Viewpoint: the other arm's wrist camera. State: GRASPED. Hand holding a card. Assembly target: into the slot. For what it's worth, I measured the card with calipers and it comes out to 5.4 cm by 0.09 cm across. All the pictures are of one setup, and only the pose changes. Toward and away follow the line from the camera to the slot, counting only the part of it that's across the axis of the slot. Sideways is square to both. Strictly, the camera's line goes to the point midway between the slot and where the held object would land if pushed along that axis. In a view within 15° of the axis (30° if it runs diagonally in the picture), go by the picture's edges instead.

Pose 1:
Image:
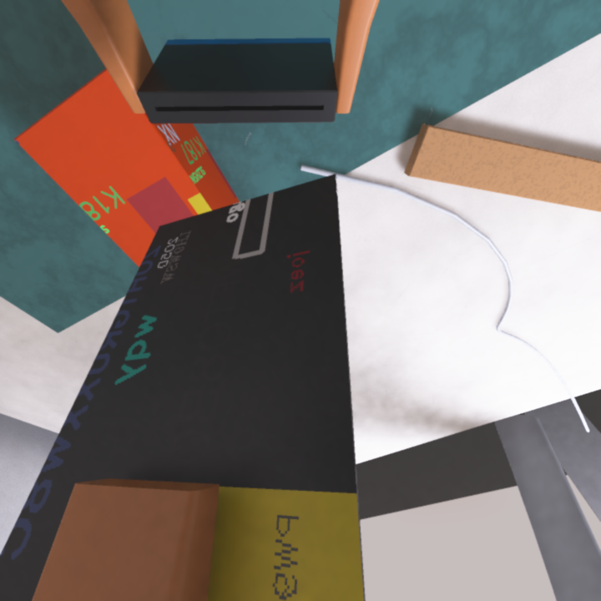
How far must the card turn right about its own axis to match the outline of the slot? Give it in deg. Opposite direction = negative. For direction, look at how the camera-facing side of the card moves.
19

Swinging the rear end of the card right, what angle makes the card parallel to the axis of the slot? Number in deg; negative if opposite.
4

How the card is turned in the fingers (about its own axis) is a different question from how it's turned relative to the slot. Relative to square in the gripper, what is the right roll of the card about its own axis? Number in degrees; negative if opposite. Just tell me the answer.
3

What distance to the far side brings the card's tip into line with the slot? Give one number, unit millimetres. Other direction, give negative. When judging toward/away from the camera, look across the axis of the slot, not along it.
-4.1

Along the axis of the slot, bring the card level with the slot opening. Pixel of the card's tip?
[251, 126]

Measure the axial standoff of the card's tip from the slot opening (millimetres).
37.6

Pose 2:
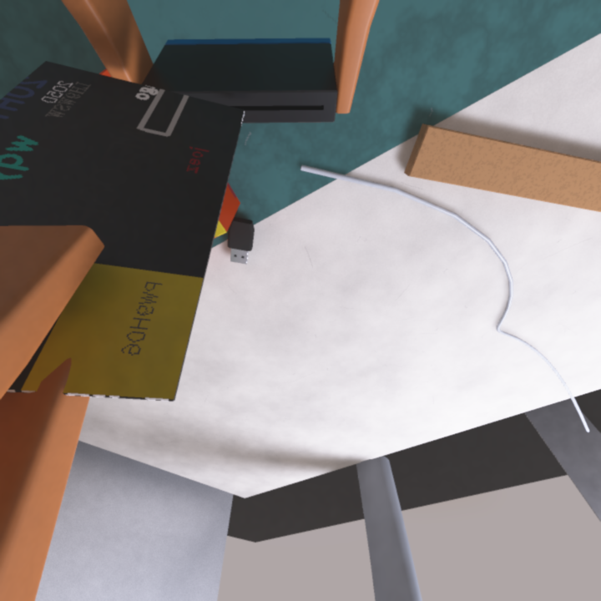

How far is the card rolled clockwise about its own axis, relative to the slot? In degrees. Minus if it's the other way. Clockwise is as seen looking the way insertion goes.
13

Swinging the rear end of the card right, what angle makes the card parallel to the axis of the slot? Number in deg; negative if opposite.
2

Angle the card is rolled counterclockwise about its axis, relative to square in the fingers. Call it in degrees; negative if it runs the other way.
-13

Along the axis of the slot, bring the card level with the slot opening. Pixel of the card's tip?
[154, 82]

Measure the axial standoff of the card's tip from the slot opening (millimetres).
3.5

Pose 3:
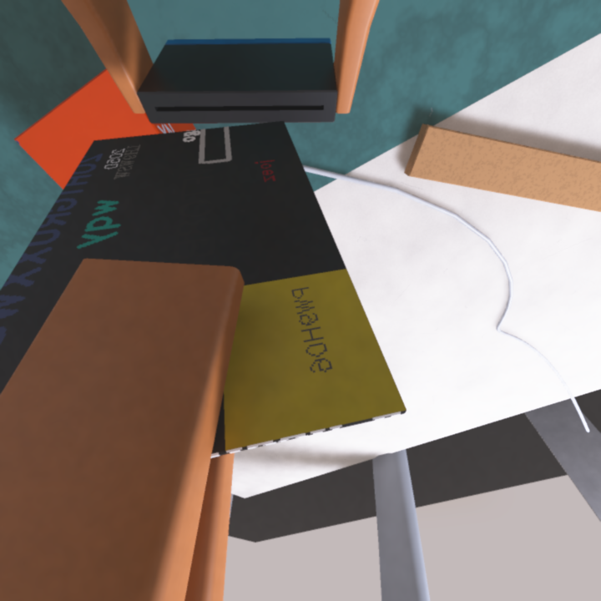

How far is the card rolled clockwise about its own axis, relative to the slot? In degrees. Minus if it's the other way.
0

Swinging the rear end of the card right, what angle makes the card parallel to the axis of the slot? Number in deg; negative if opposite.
-6

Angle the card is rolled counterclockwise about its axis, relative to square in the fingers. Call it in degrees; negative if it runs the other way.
-2

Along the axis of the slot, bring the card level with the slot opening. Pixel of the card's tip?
[201, 104]

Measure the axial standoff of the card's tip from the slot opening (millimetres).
15.1

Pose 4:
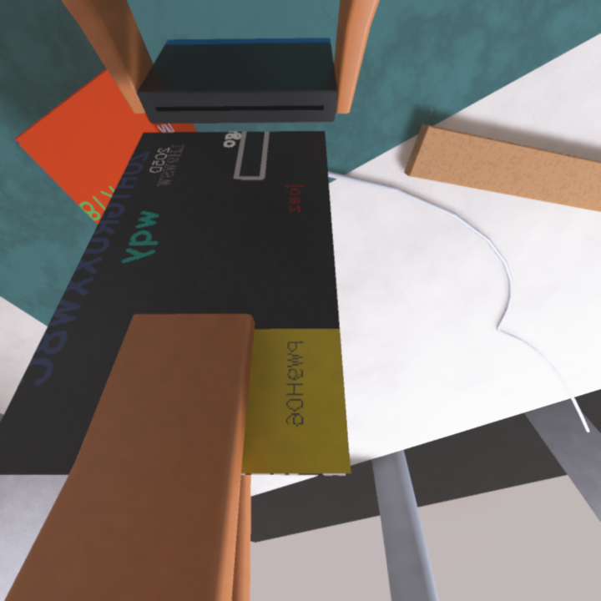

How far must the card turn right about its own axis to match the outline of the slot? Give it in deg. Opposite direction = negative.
0

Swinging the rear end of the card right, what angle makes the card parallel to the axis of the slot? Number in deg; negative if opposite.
0

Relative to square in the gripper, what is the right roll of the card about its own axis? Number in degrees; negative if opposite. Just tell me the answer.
0

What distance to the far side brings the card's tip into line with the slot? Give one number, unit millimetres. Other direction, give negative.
0.0

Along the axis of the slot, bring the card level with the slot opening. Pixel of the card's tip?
[239, 108]

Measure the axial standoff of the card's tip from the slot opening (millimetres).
13.7

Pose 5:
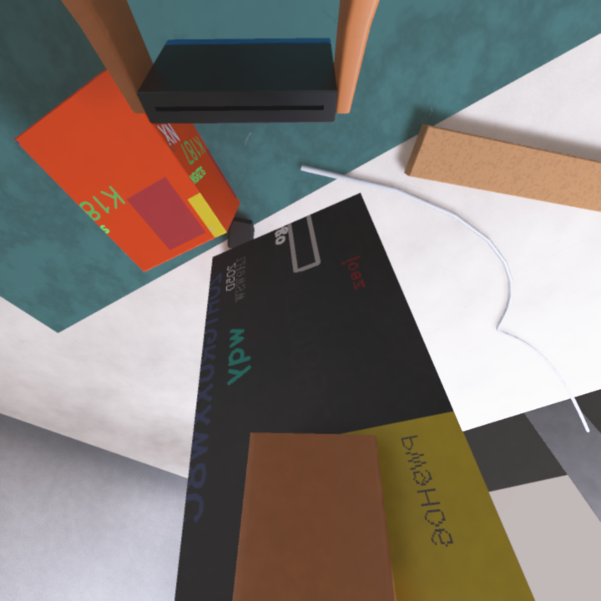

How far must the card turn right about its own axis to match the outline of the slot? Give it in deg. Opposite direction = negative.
23

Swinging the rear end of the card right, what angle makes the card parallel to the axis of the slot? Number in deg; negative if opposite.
-5

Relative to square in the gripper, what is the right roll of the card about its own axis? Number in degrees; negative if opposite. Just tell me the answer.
-22

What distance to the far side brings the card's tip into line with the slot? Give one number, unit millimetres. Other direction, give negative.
-16.4

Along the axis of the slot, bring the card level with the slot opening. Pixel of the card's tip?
[284, 165]

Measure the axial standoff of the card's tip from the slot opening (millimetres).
32.5
